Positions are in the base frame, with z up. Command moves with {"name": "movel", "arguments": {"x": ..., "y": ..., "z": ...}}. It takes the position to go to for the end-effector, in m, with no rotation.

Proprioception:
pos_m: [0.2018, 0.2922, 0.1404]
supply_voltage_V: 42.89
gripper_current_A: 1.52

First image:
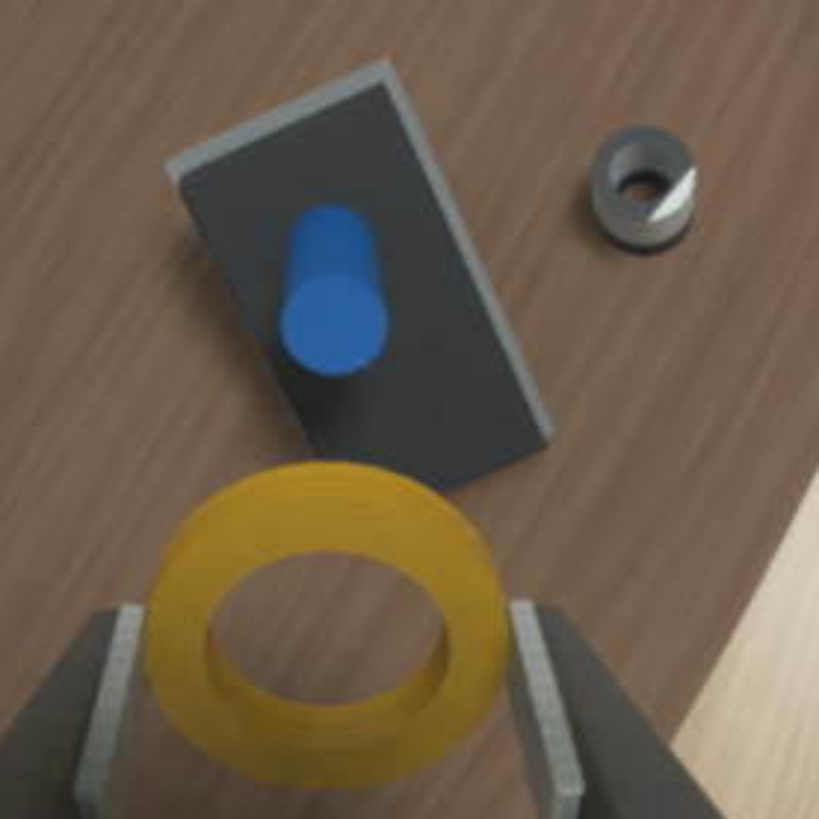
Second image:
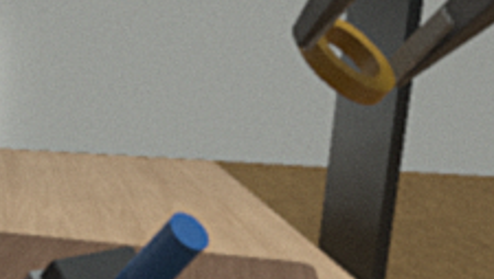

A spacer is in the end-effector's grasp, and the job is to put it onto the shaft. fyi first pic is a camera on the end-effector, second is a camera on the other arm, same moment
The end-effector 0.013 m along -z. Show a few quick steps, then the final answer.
Now at [0.2018, 0.2922, 0.1404]
Move by [0.0000, 0.0000, -0.0130]
x: 0.2018 + 0.0000 = 0.2018
y: 0.2922 + 0.0000 = 0.2922
z: 0.1404 - 0.0130 = 0.1274
Answer: {"name": "movel", "arguments": {"x": 0.2018, "y": 0.2922, "z": 0.1274}}

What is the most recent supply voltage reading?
42.89 V
